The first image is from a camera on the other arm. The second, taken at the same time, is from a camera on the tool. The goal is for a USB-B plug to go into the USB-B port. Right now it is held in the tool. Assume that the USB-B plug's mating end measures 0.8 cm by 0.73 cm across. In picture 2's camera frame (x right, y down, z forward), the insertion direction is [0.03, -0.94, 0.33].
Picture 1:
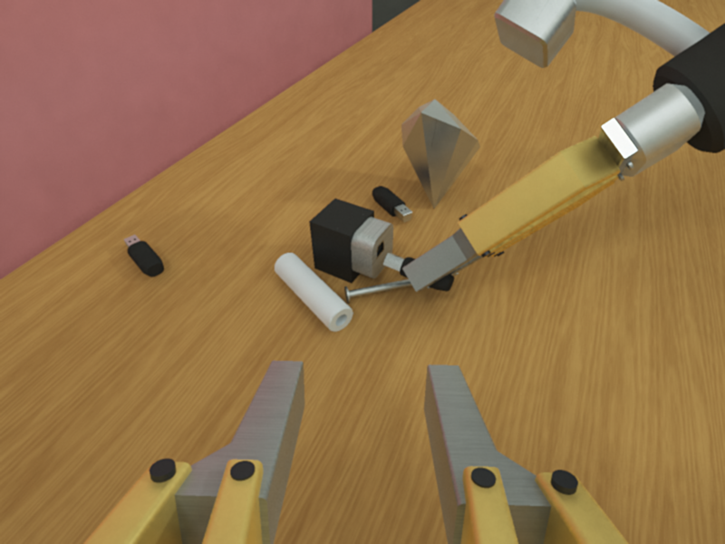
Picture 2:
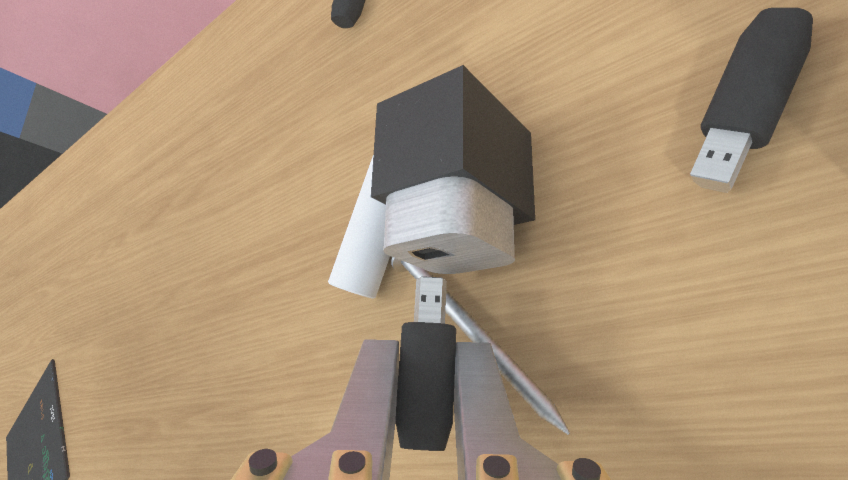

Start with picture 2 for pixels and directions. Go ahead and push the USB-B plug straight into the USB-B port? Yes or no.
No. Turn the USB-B plug 36.7° counterclockwise, as seen from its tail end. Move the USB-B plug 0.1 cm left and 0.4 cm toward the camera. Then guide it straight in.
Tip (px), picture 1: (387,258)
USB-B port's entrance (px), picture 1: (380,248)
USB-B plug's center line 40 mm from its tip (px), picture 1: (448,283)
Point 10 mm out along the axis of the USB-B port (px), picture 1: (395,254)
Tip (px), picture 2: (431,280)
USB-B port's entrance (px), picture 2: (429,253)
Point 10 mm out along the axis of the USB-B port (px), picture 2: (428,291)
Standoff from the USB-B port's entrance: 0.6 cm
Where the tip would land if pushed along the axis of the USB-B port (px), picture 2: (432,258)
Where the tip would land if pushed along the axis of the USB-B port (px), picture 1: (378,255)

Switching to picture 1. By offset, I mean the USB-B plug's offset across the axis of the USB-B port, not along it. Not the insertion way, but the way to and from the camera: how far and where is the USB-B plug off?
1 mm too far from the camera

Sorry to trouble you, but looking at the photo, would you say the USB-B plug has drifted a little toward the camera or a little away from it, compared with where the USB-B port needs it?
away

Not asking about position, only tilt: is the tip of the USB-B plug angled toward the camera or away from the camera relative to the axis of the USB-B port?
Away

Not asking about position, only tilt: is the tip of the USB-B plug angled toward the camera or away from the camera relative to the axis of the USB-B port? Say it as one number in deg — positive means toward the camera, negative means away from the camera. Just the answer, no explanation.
-1.6
